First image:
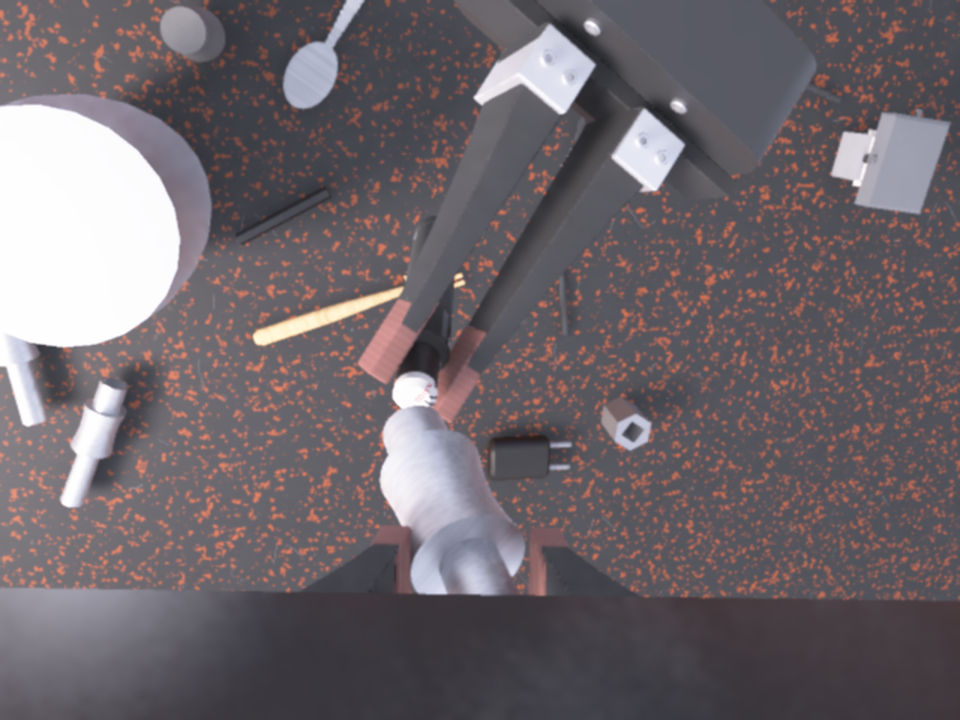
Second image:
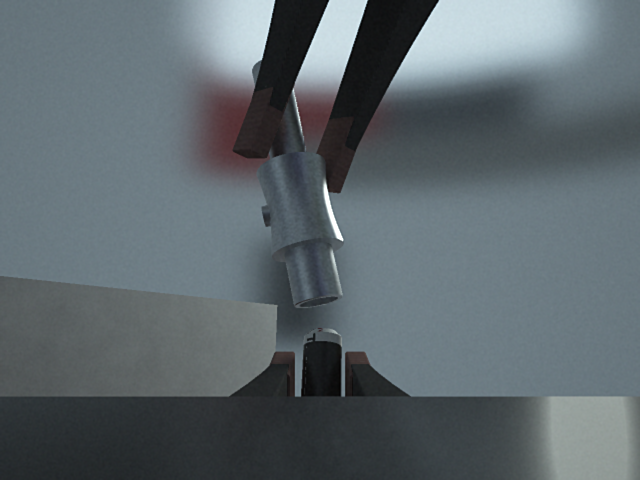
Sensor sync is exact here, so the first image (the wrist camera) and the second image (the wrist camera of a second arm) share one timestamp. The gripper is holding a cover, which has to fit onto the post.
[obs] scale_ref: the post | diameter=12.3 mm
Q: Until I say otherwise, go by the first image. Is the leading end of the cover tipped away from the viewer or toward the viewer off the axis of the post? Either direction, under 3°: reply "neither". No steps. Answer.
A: Away
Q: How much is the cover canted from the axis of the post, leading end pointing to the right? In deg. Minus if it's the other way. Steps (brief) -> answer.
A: Leading end at (413, 430)
50 mm back along its center line: (468, 561)
If it were straight, that would be at (395, 572)
The difference has a component of 71.4 px to the right
At about 4.67 px/mm, that's 71.4 / 4.67 = 15.3 mm
Its tail end leans asin(15.3 / 50) = 18° that way, so its leading end points to the left
So: -18
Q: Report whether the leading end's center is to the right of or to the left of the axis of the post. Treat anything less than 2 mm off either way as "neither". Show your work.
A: Leading end at (413, 430), post at (414, 399)
Gap along the axis ≈ 11.2 mm
Pushed straight on, it lands at (416, 406)
Its miss has a component of 2.8 px to the right
Scale that way ≈ 3.56 px/mm
Offset = 2.8 / 3.56 = 0.8 mm
So: neither
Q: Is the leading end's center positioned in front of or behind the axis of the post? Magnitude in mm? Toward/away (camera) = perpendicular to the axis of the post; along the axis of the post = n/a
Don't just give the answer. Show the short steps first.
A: The first image: leading end at (413, 430), post at (414, 399)
The second image: leading end at (318, 302), post at (323, 332)
Let g be the gap along the axis, d the offset away from the first image's camera, and s the offset to the right in the first image
s ≈ 0.8 mm
In the first image it looks 8.3 mm out along the axis: 0.57 g + 0.82 d = 8.3
In the second image it looks 10.1 mm out along the axis: 0.95 g - 0.28 d + 0.16 s = 10.1
Solving: g = 11.2 mm, d = 2.3 mm
So: 2.3 mm behind
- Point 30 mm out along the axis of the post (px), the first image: (405, 468)
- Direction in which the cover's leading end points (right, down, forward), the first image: [-0.31, -0.49, 0.82]
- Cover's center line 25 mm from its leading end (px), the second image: (304, 233)
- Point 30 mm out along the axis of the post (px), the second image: (325, 250)
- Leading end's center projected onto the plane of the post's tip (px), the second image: (317, 333)
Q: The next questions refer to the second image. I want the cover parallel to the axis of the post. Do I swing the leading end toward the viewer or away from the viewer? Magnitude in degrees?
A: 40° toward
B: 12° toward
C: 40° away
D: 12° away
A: B
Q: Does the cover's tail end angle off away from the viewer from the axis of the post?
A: No
